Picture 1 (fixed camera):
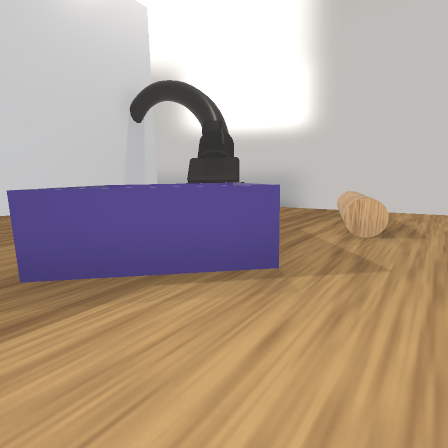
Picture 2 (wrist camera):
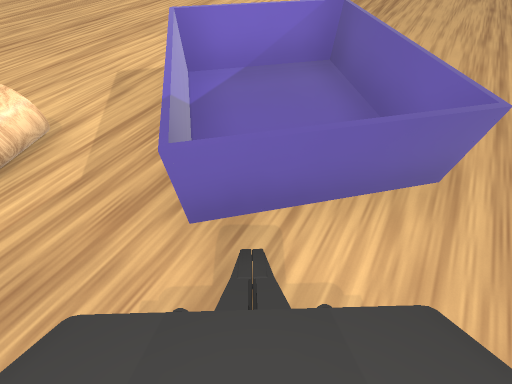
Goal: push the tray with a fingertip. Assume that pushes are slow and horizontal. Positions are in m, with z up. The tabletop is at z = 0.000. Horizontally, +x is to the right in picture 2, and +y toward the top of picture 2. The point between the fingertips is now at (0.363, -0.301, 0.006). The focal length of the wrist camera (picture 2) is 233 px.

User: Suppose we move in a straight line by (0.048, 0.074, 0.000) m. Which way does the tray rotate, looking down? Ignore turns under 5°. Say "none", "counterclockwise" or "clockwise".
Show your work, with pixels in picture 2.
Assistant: The push goes from (252, 265) to (320, 162).
In picture 2, it goes mostly up.
The center of mass is at (285, 95). Projected to the push's height, it's at (284, 109).
The push's line passes right of the center of mass.
Pushing up, right of the center of mass, turns it counterclockwise.
Answer: counterclockwise

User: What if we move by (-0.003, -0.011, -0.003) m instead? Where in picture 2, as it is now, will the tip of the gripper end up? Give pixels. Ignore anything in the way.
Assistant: (246, 290)

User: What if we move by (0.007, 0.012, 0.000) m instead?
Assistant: (266, 244)
